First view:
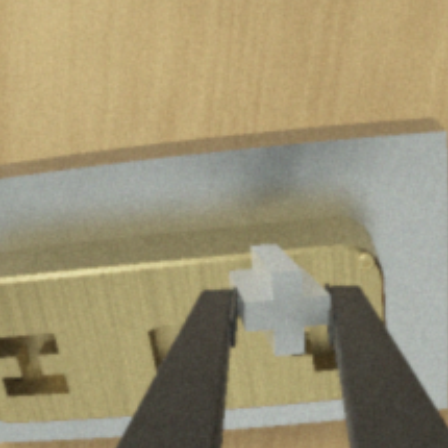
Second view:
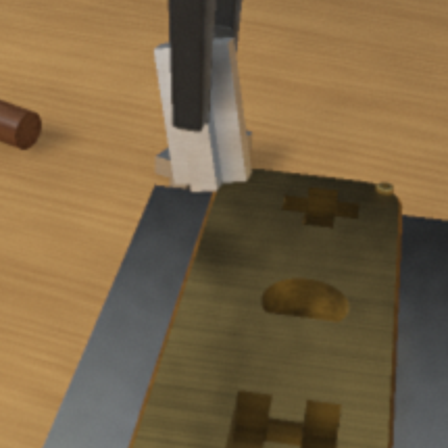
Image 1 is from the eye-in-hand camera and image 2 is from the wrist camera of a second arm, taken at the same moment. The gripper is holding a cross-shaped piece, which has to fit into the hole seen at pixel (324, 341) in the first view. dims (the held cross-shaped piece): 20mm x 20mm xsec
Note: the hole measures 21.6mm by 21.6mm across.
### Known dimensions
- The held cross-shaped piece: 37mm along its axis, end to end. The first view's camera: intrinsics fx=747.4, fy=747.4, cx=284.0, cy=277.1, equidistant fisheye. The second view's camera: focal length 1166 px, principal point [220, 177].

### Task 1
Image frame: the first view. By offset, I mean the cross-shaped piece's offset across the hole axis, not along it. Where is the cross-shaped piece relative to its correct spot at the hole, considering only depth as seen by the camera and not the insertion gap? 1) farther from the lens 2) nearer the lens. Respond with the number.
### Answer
2

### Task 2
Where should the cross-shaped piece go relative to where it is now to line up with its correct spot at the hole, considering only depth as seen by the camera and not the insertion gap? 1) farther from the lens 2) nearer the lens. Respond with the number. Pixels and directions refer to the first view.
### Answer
1

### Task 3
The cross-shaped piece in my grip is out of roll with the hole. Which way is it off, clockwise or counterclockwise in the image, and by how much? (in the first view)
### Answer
Clockwise, by 4°.

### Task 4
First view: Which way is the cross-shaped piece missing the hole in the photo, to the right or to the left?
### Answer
It's missing it to the left.

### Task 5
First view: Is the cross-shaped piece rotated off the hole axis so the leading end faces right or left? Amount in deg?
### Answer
9 deg left

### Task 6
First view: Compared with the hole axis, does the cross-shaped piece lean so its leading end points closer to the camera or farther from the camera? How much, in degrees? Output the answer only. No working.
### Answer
12 deg farther
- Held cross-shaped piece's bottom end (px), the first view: [265, 280]
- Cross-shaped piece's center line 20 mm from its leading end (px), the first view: [276, 296]
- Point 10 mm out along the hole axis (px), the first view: [327, 358]
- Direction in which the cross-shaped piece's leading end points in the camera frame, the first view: [-0.16, -0.20, 0.97]
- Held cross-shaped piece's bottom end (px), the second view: [213, 178]
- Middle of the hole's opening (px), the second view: [320, 206]
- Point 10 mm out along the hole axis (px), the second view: [323, 176]
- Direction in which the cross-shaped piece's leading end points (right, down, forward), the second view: [0.13, 0.95, 0.30]
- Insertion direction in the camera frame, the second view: [-0.05, 0.87, 0.48]
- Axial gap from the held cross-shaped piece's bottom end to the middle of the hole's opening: 14 mm
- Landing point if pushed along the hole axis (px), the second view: [210, 221]
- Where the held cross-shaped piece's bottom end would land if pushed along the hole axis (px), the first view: [265, 260]

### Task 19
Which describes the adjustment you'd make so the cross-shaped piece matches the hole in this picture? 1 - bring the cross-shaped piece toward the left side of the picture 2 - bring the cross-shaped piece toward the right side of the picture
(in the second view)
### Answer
2

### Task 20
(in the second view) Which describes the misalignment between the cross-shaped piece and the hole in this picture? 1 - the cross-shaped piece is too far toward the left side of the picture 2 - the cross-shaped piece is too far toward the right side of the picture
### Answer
1
